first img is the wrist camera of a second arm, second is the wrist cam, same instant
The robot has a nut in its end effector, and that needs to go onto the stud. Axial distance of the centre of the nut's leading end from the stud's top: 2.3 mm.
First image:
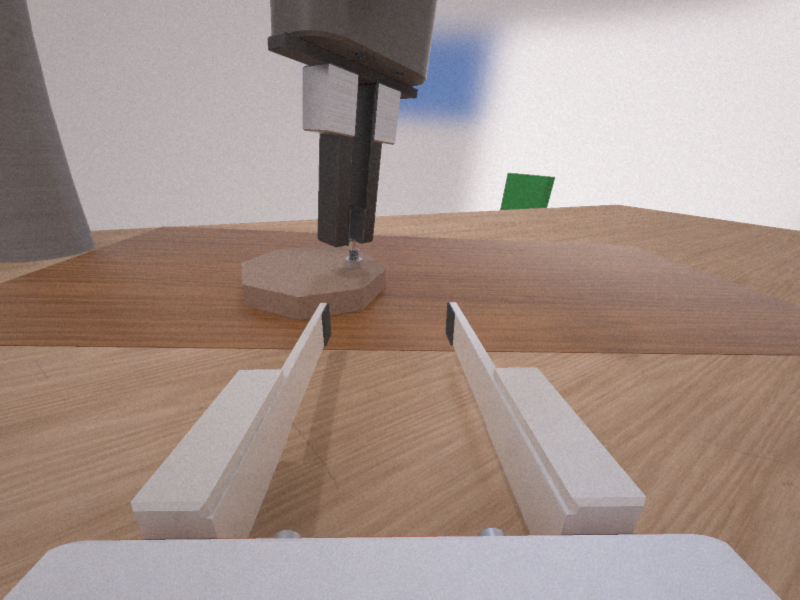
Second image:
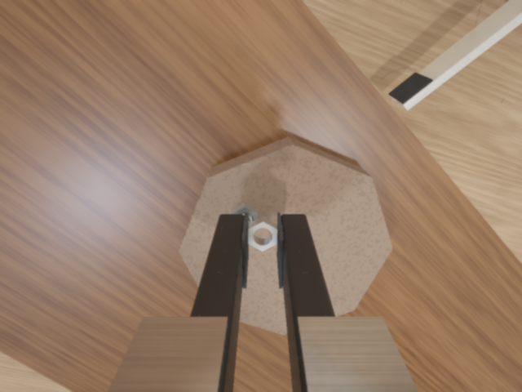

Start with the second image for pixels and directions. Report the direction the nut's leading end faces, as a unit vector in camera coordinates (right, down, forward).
[0.00, -0.34, 0.94]

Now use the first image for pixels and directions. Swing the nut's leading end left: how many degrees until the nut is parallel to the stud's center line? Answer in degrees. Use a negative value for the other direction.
-4

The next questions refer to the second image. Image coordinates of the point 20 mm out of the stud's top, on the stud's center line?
x=245, y=249

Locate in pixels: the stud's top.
x=244, y=228

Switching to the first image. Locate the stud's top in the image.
x=353, y=248

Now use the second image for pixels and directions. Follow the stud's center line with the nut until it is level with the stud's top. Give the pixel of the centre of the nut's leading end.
x=262, y=228

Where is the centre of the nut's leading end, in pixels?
x=262, y=230

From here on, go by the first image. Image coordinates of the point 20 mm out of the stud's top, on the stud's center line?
x=353, y=223

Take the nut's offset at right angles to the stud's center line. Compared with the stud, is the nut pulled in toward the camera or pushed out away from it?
Pulled in

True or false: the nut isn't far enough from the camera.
True

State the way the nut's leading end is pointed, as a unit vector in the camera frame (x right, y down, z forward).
[-0.12, 0.91, 0.40]

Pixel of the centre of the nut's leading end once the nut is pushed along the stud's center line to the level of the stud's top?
x=345, y=250

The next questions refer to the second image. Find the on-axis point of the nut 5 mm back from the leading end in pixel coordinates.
x=262, y=235

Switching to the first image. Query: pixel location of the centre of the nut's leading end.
x=345, y=247
